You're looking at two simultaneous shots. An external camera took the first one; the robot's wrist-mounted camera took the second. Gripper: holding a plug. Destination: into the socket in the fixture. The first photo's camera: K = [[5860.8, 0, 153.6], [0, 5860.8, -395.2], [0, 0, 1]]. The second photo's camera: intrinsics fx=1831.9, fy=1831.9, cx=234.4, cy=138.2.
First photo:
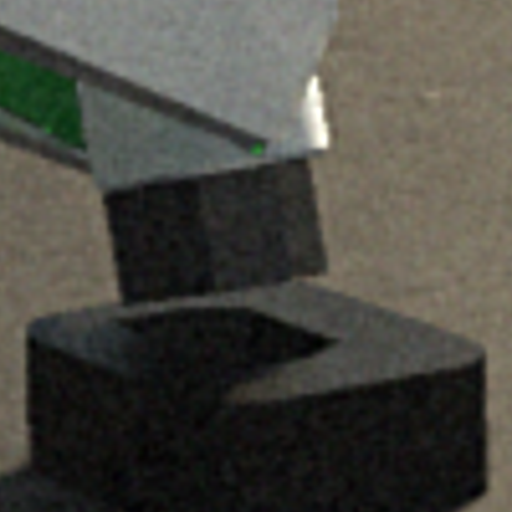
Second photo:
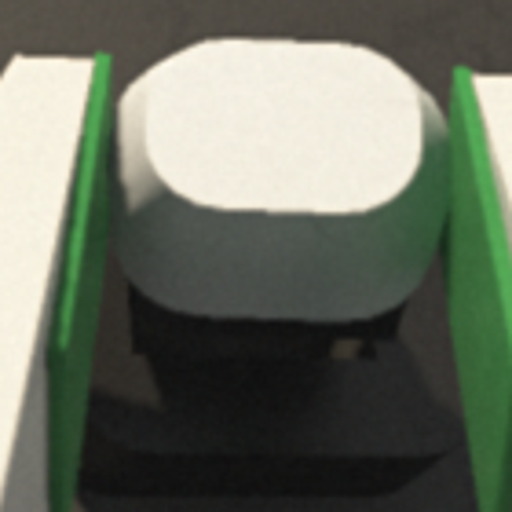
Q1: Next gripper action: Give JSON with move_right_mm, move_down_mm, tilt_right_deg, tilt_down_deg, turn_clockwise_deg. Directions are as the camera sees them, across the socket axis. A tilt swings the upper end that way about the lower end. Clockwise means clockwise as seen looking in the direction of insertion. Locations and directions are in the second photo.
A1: {"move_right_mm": -0.2, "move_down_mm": -0.1, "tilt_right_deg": 16, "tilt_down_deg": -2, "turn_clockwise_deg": -7}
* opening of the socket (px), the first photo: (232, 334)
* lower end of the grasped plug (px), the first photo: (231, 289)
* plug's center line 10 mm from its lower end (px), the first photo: (213, 183)
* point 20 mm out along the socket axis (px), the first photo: (228, 125)
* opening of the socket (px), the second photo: (250, 284)
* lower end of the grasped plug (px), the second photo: (267, 267)
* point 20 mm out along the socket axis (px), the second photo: (325, 189)
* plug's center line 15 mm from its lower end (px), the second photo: (275, 196)
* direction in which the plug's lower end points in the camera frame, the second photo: [-0.03, 0.44, 0.90]
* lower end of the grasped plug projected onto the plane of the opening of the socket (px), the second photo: (252, 286)
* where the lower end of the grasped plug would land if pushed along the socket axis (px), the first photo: (232, 335)
